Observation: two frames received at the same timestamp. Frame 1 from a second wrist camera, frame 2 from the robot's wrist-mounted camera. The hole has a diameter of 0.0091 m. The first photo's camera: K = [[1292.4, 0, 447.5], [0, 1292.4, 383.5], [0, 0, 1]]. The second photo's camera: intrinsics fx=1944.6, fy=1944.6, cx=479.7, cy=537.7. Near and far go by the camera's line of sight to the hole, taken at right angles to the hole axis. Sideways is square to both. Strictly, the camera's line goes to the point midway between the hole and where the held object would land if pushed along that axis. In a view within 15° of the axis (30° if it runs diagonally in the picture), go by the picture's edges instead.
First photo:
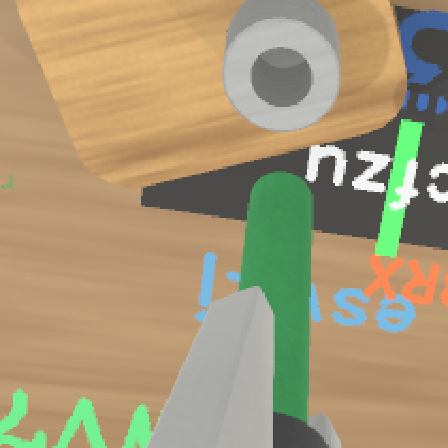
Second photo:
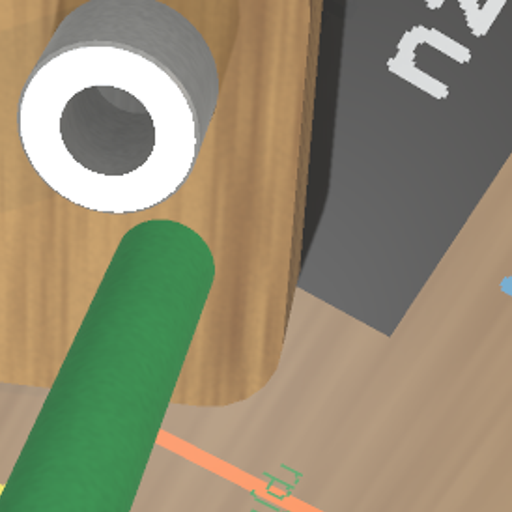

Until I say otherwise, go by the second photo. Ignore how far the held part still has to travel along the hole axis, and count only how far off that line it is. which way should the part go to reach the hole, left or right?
left
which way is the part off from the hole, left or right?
right
